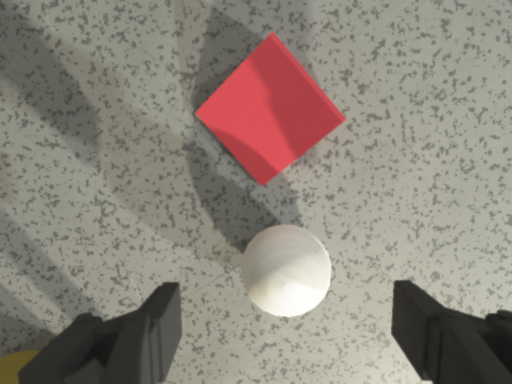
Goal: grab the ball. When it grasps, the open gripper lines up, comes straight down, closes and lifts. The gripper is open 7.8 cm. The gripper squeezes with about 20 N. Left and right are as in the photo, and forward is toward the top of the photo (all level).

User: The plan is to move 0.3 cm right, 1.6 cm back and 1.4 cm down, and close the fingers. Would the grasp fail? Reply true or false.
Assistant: true

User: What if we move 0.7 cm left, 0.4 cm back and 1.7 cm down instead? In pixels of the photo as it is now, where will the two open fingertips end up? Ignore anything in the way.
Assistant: [172, 299] and [359, 297]

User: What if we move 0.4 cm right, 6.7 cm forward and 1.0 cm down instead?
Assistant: [191, 127] and [403, 125]
